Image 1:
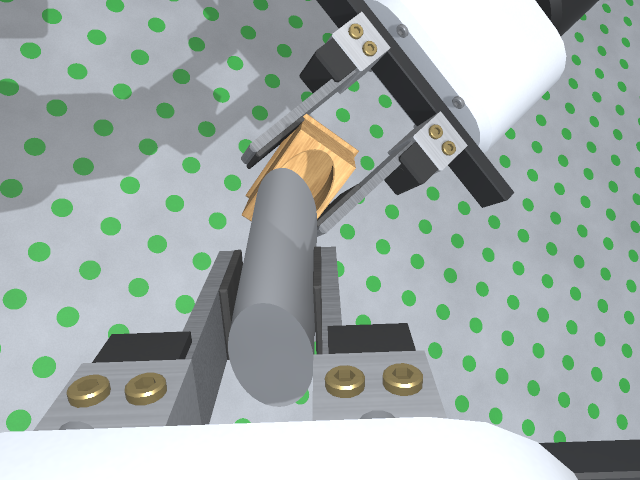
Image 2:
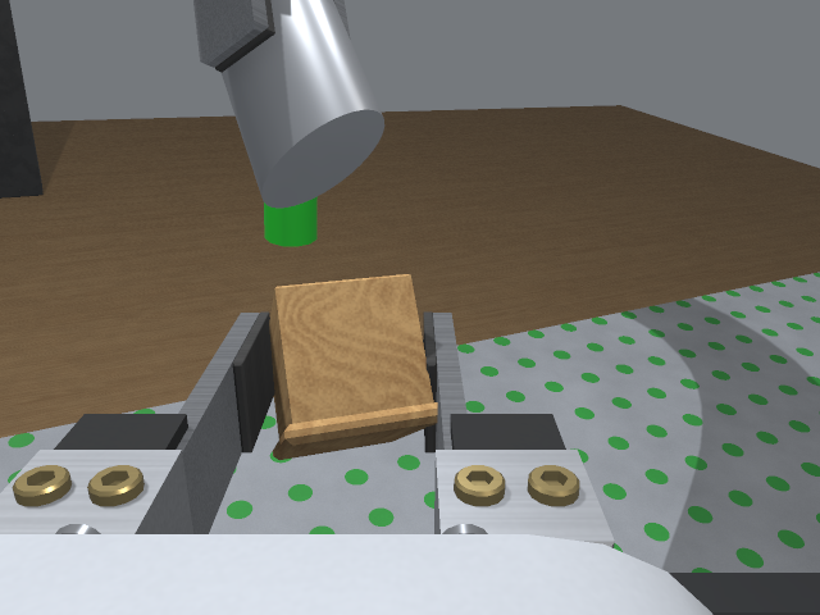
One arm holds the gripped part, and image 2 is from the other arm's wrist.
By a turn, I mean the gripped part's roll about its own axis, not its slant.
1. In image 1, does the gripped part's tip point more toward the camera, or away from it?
away

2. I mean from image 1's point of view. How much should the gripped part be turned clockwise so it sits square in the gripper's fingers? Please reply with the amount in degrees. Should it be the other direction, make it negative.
1
